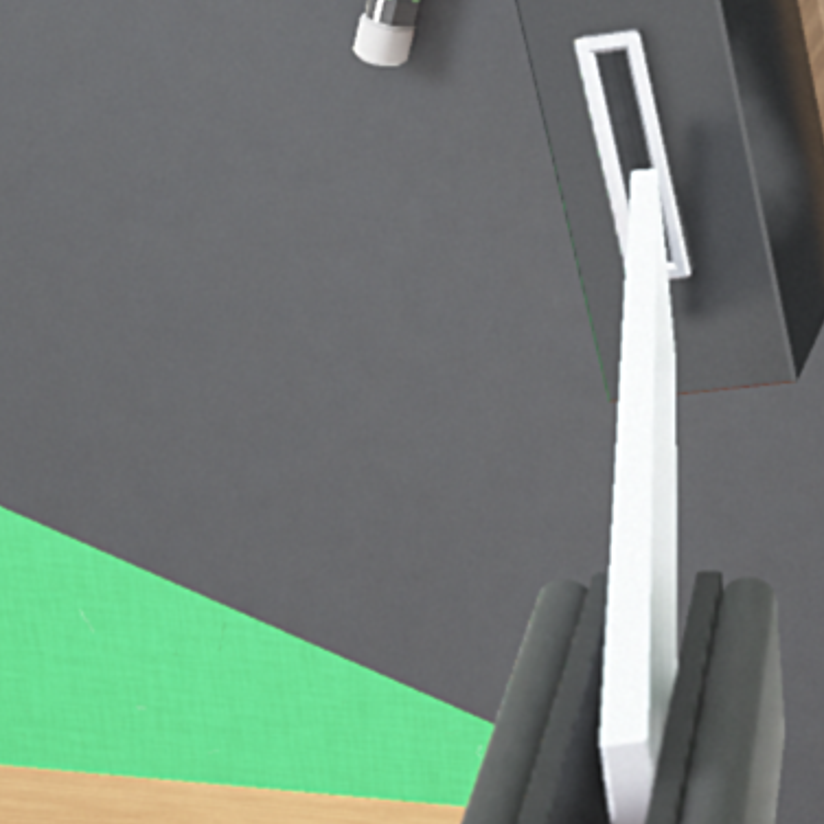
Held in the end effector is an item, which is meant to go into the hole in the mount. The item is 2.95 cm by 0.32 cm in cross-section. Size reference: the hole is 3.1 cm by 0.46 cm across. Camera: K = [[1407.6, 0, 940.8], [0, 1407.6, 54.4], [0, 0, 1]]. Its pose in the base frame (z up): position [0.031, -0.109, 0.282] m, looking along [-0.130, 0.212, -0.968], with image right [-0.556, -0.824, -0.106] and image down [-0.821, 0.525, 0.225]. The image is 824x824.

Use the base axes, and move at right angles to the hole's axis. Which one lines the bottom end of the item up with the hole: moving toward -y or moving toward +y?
-y

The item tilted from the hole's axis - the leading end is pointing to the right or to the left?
Left

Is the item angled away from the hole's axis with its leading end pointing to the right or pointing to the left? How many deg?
16 deg left

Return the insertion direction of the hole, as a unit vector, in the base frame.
[0.00, 0.00, -1.00]

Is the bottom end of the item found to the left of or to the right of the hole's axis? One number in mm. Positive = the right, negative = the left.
+4.7

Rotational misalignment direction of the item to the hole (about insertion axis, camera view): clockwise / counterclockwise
clockwise

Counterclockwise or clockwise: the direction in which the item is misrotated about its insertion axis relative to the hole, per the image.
clockwise

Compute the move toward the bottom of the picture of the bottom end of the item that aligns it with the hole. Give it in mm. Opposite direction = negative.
-12.7

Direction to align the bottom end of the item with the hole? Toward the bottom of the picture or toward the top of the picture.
Up

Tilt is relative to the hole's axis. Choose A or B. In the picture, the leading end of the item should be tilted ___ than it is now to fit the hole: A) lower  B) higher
A

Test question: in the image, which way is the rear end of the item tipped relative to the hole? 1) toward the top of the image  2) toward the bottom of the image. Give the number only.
2

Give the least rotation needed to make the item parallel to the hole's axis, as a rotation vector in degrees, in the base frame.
[-8, 17, 0]

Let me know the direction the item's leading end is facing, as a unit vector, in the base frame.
[0.29, 0.14, -0.95]

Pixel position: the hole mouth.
x=632, y=161

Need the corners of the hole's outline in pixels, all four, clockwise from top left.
x=591, y=54, x=624, y=50, x=671, y=264, x=639, y=268

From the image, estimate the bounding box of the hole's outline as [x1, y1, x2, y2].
[591, 50, 671, 268]

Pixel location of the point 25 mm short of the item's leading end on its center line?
x=652, y=377

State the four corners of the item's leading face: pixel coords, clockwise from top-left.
x=632, y=171, x=657, y=169, x=675, y=358, x=651, y=361

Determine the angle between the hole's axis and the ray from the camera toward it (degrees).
25

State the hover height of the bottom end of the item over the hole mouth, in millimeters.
7.0

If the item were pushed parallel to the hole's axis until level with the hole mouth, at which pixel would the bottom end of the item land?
x=669, y=249
